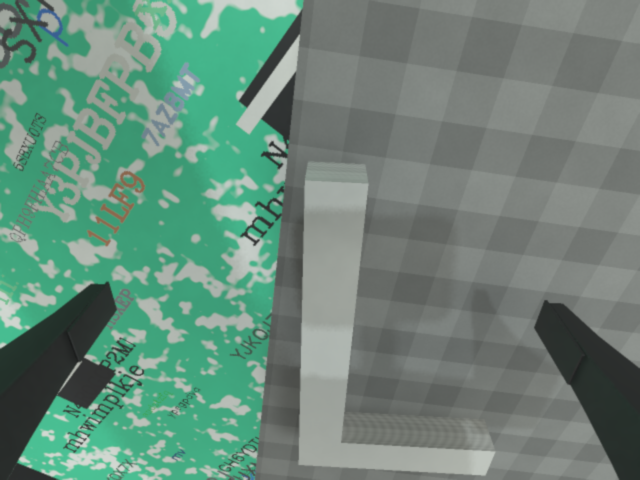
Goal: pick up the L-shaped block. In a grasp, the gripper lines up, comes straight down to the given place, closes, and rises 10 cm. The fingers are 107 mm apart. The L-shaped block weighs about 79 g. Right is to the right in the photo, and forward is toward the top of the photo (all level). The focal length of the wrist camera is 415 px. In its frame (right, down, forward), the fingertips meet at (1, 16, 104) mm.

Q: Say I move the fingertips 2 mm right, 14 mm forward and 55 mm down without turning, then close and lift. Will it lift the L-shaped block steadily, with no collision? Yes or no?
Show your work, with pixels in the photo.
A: Open fingertips: (183, 165) and (490, 176)
Their height above the table: 7 mm
Way in: clear.
The fingers overlap it by 11 mm from their tips.
Width at the pads: 20 mm
Once gripped, the pads press on it head-on.
Weight: about 79 g
Center of mass: (357, 378), 102 mm horizontally from the middle of where it's gripped
The pads can hold that.
Answer: Yes

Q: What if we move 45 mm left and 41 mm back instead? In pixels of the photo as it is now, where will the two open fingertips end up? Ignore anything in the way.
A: (3, 397) and (352, 414)

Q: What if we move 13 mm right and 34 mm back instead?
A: (186, 387) and (553, 404)
